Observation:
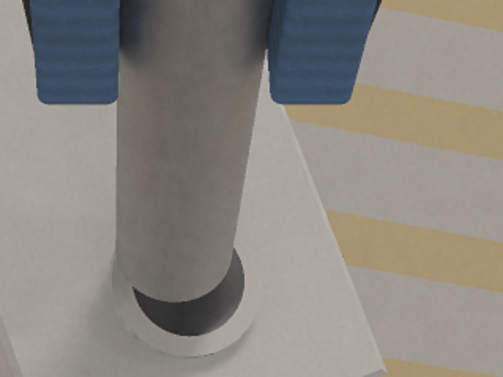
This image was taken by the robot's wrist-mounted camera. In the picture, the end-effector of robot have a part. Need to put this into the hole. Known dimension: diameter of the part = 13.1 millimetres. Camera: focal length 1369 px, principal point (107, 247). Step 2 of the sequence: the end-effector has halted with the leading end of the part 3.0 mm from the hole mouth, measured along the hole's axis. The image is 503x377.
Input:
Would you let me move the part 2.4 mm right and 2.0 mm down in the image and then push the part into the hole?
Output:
No. Swing the part's rear end 9 degrees right and 20 degrees down in the image, pivoting on its leading end. Then make that move, and push it straight in.
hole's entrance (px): (188, 278)
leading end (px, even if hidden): (173, 257)
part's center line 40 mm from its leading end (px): (192, 39)
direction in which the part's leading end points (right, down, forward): [0.00, 0.48, 0.87]
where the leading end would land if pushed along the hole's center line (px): (167, 261)
